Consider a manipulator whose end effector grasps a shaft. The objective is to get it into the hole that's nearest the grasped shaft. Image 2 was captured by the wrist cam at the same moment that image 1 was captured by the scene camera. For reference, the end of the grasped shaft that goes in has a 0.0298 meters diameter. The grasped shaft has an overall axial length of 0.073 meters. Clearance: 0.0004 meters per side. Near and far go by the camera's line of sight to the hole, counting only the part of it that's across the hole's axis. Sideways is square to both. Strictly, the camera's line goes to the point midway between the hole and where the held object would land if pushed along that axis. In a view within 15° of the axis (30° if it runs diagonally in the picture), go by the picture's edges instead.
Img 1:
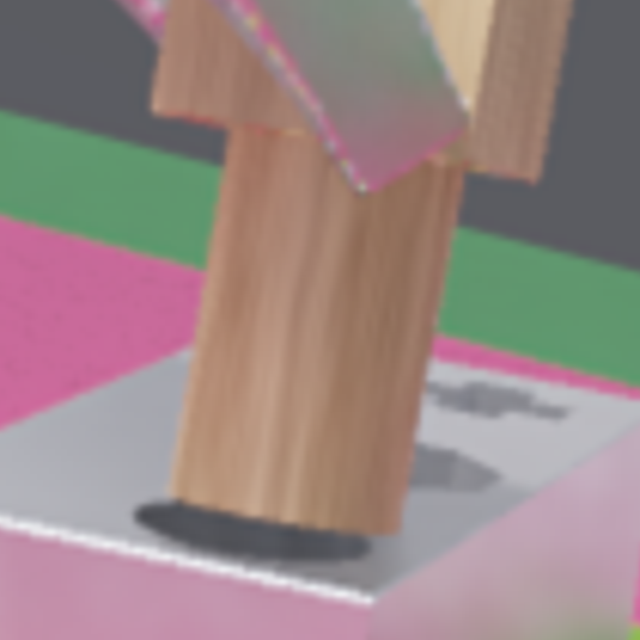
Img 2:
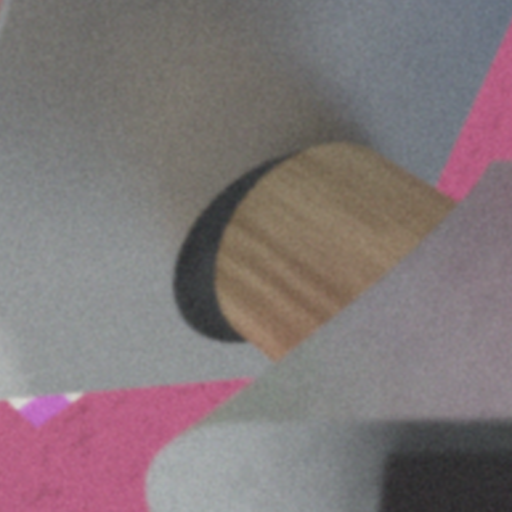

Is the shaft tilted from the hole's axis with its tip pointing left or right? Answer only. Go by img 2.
left

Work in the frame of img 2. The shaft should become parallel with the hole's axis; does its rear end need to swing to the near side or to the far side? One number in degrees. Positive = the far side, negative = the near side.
6

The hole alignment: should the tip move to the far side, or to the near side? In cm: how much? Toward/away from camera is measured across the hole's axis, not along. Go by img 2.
near side, 0.1 cm

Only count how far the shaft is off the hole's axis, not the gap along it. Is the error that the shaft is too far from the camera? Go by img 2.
Yes
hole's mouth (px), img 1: [251, 530]
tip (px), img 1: [283, 513]
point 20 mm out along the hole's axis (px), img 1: [273, 374]
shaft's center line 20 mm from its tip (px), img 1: [311, 356]
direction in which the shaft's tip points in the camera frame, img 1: [-0.17, 0.98, 0.10]
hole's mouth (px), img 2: [282, 249]
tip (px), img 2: [317, 247]
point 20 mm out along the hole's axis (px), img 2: [365, 338]
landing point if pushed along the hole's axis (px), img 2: [307, 237]
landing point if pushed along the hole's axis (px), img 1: [280, 532]
